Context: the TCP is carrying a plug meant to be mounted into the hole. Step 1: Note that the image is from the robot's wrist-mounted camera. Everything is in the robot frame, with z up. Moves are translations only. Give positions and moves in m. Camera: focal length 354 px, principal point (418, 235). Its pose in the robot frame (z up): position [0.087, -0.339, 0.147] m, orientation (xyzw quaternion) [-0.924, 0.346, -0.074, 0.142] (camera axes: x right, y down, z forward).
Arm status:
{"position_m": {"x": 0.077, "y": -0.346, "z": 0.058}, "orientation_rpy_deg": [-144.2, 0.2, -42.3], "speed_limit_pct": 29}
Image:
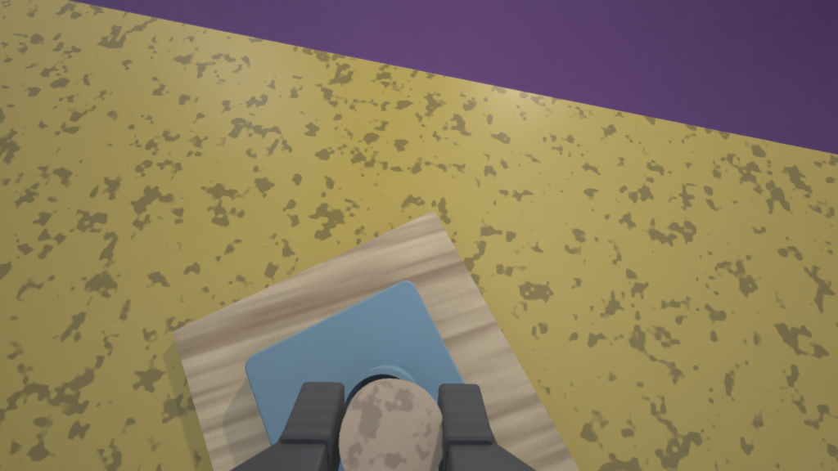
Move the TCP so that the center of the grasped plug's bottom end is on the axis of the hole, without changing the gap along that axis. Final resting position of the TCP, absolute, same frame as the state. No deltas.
{"x": 0.077, "y": -0.346, "z": 0.058}
